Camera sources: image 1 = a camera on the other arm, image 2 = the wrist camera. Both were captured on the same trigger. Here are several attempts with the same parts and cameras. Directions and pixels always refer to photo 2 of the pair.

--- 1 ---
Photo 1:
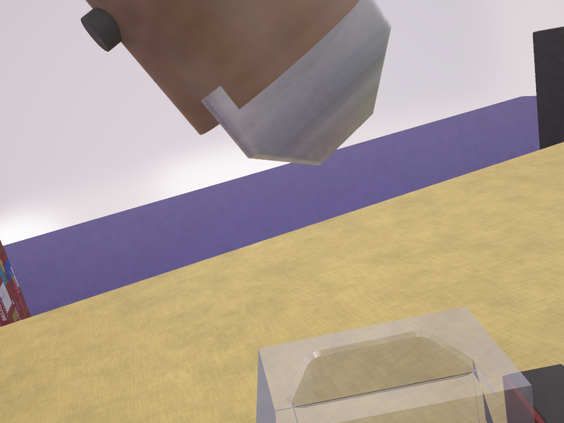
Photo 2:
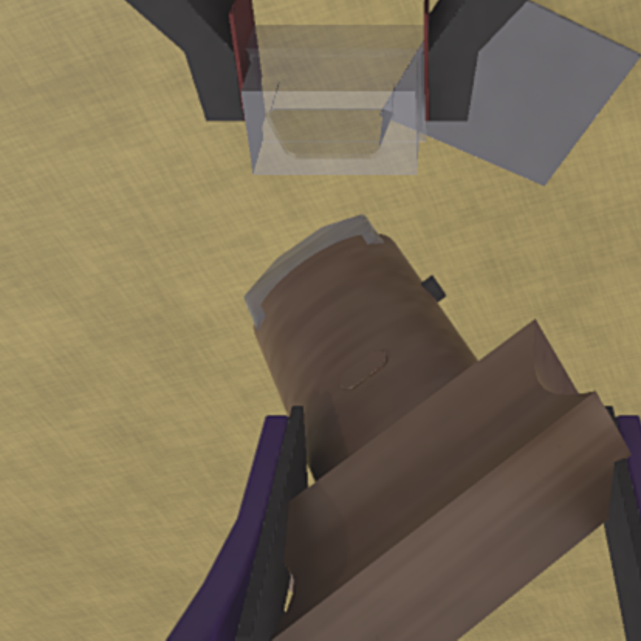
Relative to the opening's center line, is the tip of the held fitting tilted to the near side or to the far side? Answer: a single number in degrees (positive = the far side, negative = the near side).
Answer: 12.8
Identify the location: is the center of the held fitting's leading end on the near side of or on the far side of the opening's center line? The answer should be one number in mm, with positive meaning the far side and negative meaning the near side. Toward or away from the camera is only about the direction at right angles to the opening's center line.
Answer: 2
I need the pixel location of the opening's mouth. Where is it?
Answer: [331, 134]

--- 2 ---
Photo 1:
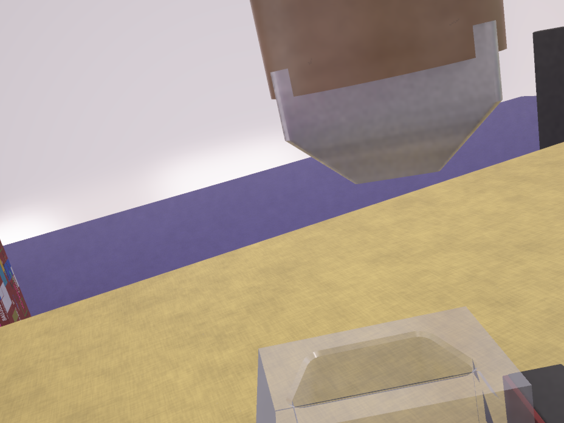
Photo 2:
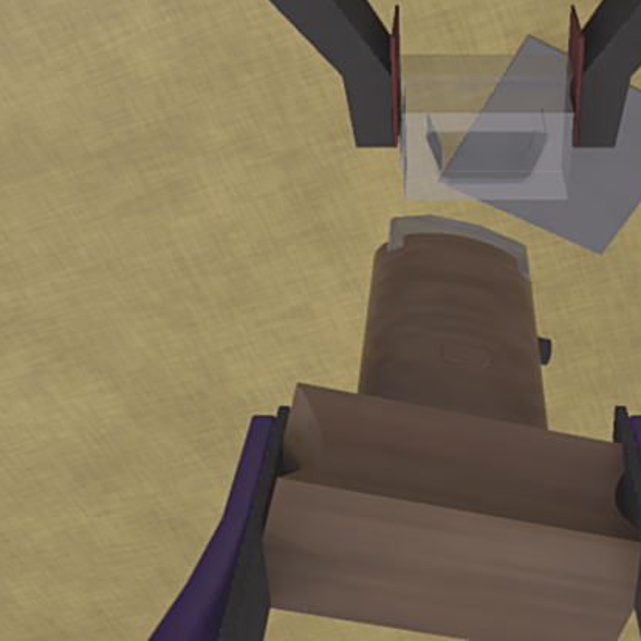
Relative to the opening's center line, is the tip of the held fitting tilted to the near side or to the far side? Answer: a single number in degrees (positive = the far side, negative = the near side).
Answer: 0.0
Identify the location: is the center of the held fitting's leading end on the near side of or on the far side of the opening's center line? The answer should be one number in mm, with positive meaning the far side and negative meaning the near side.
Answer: -2
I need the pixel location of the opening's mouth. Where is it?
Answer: [486, 157]

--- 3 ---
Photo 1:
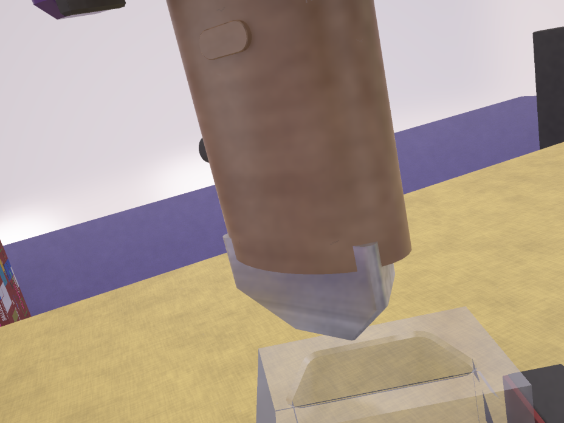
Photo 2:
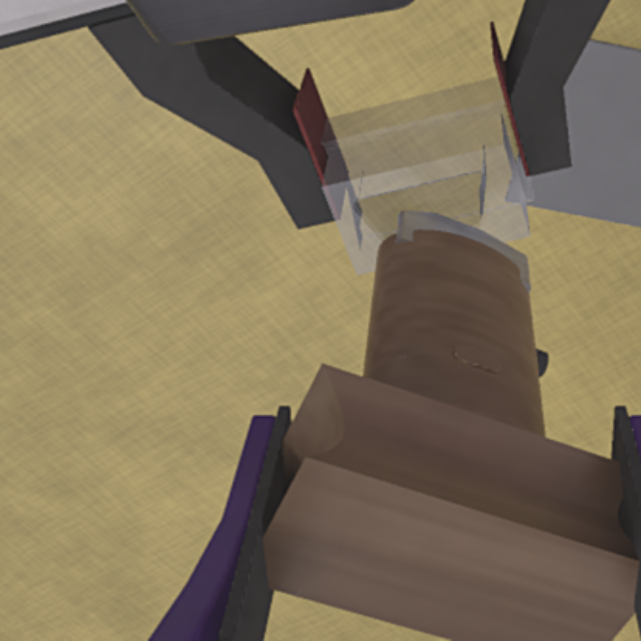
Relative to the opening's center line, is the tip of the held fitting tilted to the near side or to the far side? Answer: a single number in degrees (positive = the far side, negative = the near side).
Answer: 0.0
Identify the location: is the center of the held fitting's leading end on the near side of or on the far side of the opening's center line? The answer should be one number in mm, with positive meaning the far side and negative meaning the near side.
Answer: -1
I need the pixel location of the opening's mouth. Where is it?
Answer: [427, 212]
